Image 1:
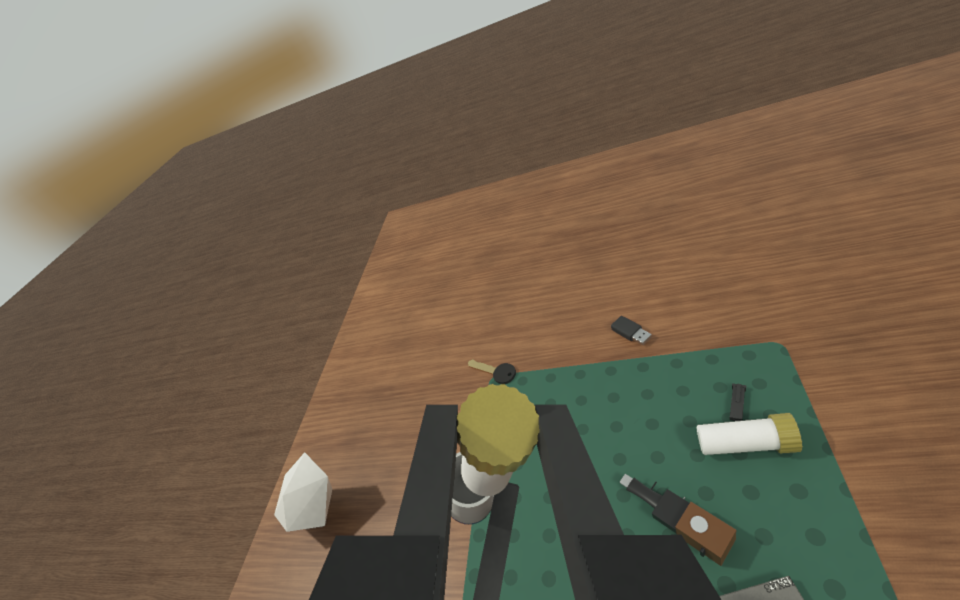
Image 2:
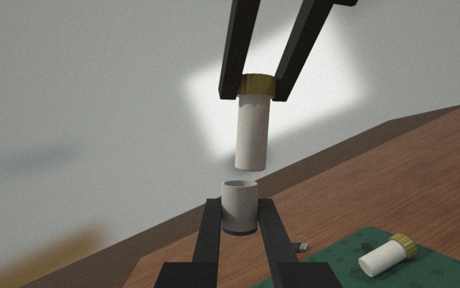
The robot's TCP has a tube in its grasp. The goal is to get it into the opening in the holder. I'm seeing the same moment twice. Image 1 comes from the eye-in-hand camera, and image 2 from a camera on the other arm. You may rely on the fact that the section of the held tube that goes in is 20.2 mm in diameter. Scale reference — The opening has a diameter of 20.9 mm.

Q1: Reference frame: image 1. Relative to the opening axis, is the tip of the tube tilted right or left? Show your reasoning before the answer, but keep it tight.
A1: Tip at [485, 470]
50 mm back along its center line: [496, 431]
If it were straight, that would be at [488, 418]
The difference has a component of 7.6 px right
At about 3.12 px/mm, that's 7.6 / 3.12 = 2.4 mm
Its tail end leans asin(2.4 / 50) = 3° that way, so its tip points left
Final answer: left
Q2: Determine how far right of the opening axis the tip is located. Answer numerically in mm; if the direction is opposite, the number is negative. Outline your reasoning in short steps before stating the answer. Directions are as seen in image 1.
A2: Tip at [485, 470], opening at [468, 477]
Gap along the axis ≈ 9.2 mm
Pushed straight in, it lands at [485, 477]
Its miss has a component of 17.2 px right
Scale that way ≈ 2.36 px/mm
Offset = 17.2 / 2.36 = 7.3 mm
Final answer: +7.3
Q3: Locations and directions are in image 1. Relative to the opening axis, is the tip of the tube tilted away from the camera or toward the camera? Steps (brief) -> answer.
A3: Tip at [485, 470]
50 mm back along its center line: [496, 431]
If it were straight, that would be at [488, 418]
The difference has a component of 13.1 px toward the camera
At about 2.97 px/mm, that's 13.1 / 2.97 = 4.4 mm
Its tail end leans asin(4.4 / 50) = 5° that way, so its tip points away from the camera
Final answer: away
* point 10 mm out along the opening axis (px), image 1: [468, 470]
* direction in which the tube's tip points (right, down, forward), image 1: [-0.05, 0.56, 0.83]
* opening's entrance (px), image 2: [239, 183]
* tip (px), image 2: [249, 168]
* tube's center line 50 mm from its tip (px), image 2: [255, 91]
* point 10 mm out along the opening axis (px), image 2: [239, 167]
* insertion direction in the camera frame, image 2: [0.01, 1.00, 0.01]
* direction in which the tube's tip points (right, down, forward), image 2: [-0.06, 0.99, 0.09]
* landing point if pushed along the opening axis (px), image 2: [250, 182]
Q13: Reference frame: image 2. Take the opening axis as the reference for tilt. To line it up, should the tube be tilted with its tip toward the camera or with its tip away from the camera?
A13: Tilt it 4° with its tip toward the camera.
